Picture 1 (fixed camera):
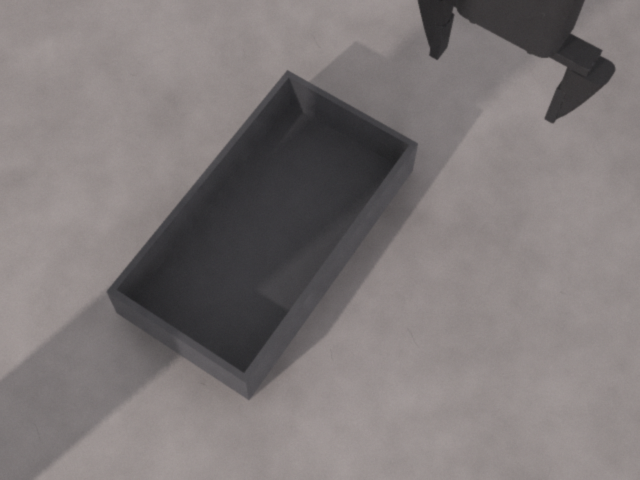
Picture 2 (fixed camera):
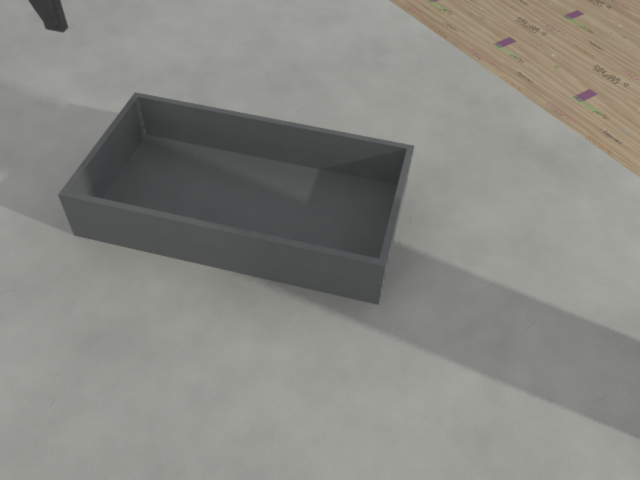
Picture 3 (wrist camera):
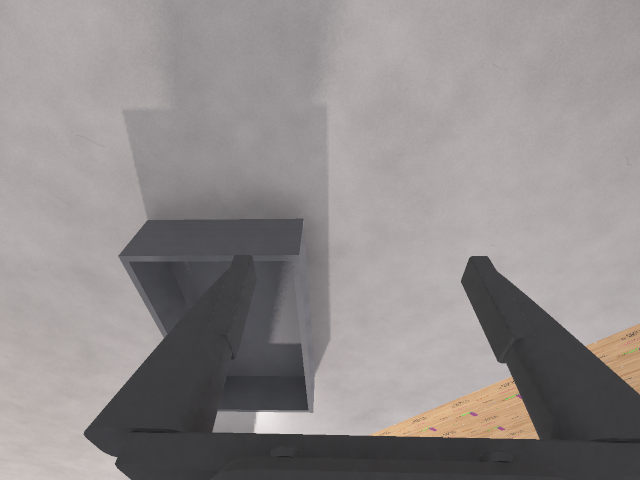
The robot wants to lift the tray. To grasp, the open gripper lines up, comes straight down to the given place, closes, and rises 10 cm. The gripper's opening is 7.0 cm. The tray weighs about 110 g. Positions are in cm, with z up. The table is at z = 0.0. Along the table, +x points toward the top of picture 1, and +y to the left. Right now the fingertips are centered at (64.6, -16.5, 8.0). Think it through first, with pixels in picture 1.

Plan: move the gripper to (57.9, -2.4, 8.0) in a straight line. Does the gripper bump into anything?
Path of the gripper's tip: (494, 82) to (246, 183)
Height above the table: 8.0 cm to 8.0 cm
Nothing is in the way.
Answer: No
